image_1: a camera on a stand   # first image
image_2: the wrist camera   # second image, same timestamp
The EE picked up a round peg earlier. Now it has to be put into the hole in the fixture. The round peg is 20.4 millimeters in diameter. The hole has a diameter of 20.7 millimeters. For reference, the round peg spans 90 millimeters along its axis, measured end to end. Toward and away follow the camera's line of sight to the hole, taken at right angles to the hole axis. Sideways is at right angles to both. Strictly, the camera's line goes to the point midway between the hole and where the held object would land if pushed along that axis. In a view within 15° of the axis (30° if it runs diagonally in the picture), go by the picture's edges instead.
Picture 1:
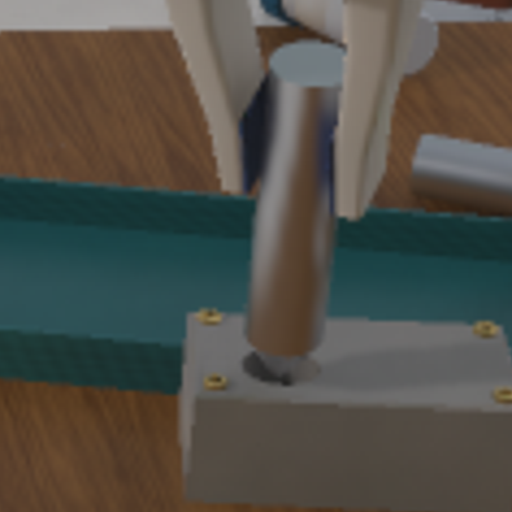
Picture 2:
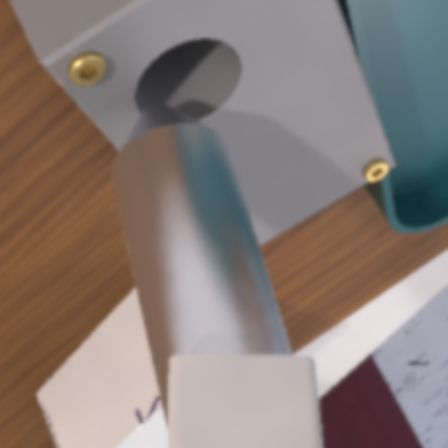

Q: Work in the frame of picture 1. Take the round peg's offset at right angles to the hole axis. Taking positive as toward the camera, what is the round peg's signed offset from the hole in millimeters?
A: +7.6 mm
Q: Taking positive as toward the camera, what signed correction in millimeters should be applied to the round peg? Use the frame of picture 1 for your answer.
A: -7.6 mm
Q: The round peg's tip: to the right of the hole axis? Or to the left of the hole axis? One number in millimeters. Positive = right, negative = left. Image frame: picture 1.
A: -0.2
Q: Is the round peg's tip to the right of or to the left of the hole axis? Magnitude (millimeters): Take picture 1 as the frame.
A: left, 0.2 mm
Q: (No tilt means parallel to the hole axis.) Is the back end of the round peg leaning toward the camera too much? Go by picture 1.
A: Yes
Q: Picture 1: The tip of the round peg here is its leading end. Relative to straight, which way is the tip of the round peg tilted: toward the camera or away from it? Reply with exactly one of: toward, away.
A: away
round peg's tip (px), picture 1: (279, 370)
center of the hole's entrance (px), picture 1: (280, 366)
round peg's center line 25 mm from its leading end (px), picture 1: (288, 291)
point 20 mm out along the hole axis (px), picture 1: (288, 296)
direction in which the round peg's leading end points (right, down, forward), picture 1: [0.00, 0.73, 0.69]
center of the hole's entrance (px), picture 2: (189, 84)
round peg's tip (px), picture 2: (156, 112)
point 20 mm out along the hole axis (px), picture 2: (235, 158)
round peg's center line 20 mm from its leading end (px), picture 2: (180, 199)
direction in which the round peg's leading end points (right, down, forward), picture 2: [-0.21, -0.91, 0.36]
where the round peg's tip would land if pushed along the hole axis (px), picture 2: (151, 102)
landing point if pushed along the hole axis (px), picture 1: (278, 379)
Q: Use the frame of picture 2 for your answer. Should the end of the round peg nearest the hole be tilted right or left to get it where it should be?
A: left
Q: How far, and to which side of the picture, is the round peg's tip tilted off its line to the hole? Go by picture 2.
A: 11° to the right
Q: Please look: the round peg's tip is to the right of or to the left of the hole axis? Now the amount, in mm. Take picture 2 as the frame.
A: left, 7.6 mm
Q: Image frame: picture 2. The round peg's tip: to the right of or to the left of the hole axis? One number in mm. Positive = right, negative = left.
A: -7.6
